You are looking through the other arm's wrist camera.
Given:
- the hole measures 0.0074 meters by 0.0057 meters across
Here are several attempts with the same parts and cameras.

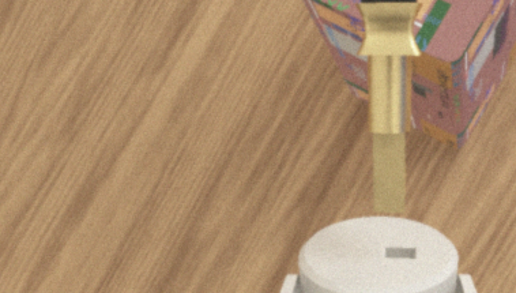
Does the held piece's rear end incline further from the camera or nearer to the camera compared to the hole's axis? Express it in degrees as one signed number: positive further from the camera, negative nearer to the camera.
9
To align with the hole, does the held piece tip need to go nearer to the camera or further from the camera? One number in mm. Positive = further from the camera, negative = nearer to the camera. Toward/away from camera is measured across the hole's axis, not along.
4.0
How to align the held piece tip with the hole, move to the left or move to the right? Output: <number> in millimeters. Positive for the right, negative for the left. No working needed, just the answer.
2.6
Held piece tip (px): (389, 209)
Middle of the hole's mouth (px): (399, 251)
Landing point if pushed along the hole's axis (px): (389, 259)

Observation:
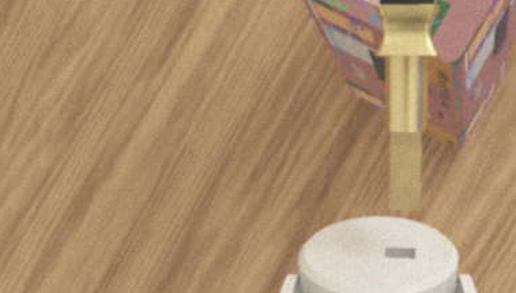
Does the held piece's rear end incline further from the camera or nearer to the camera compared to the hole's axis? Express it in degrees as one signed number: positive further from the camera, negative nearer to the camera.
11
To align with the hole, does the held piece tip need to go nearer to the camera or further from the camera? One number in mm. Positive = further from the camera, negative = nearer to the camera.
1.7
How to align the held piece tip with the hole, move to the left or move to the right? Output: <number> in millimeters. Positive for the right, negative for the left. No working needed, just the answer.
-1.1
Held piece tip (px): (405, 207)
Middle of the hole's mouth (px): (399, 251)
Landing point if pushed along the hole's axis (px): (404, 255)

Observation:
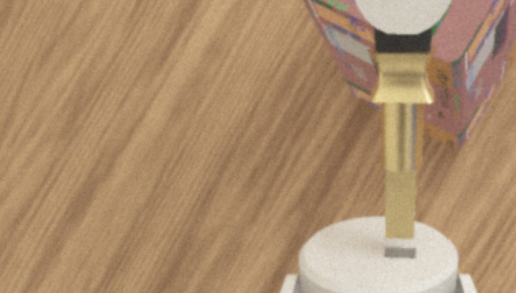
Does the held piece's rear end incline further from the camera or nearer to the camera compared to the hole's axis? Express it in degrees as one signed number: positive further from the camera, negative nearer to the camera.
0
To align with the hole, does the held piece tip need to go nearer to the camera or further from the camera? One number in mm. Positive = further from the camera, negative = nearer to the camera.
0.0
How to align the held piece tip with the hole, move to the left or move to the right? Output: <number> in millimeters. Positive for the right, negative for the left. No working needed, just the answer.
0.0
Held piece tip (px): (400, 234)
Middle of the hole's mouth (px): (399, 251)
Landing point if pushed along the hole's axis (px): (399, 251)

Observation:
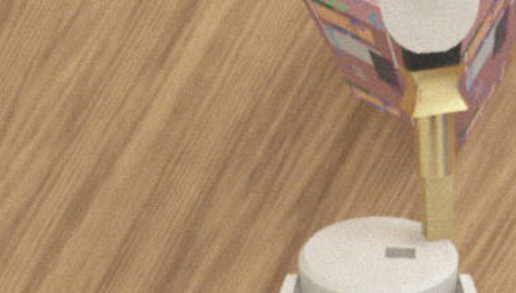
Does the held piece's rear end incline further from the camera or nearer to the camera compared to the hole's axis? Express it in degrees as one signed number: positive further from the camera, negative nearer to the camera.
-1
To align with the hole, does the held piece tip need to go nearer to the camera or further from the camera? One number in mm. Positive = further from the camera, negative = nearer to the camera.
-7.2
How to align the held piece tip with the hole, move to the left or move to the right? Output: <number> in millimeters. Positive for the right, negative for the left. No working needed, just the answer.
-9.3
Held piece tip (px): (437, 235)
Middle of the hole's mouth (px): (399, 251)
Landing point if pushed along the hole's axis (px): (437, 239)

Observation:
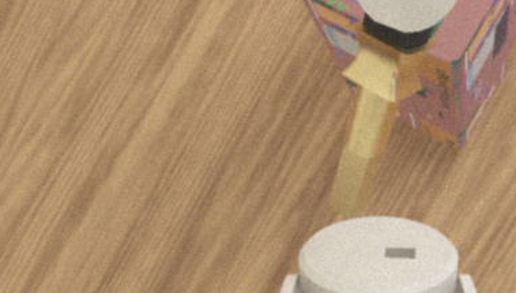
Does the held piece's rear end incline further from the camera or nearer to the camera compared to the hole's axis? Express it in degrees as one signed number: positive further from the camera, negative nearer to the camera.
-13
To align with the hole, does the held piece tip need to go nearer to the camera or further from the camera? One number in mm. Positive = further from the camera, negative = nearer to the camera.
-0.6
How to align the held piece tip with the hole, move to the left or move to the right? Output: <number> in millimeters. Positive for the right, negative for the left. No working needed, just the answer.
12.9
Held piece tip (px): (346, 208)
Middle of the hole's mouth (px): (399, 251)
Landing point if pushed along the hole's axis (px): (347, 251)

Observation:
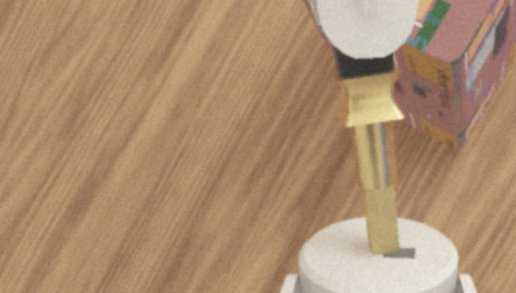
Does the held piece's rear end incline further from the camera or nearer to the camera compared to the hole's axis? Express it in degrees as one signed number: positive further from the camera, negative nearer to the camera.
0
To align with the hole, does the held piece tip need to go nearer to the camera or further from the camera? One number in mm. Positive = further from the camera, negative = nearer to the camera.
-0.3
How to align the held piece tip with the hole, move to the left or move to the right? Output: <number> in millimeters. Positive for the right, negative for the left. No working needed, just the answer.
3.8
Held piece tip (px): (384, 249)
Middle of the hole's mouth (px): (399, 251)
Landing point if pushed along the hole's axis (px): (384, 251)

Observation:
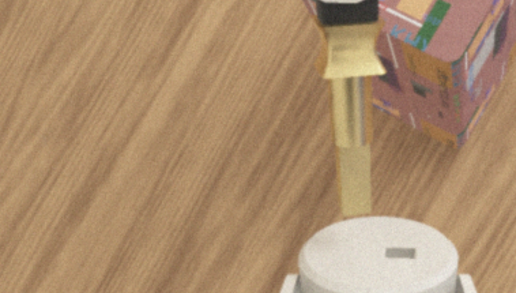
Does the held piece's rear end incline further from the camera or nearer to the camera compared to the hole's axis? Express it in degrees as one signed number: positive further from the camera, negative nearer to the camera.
-4
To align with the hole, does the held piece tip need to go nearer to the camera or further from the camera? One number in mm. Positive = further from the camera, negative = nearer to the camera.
-1.0
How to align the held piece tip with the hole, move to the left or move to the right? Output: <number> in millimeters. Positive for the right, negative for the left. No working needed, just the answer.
10.9
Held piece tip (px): (354, 209)
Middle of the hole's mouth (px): (399, 251)
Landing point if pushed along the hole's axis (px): (355, 250)

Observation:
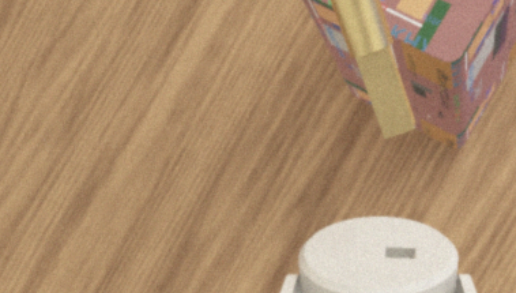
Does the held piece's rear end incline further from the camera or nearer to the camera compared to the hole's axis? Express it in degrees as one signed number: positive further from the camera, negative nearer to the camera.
1
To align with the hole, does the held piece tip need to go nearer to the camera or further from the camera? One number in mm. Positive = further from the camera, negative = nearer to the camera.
1.4
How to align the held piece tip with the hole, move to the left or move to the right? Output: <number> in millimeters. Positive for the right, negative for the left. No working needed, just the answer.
0.3
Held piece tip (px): (400, 130)
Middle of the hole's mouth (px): (399, 251)
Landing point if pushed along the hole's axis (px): (398, 254)
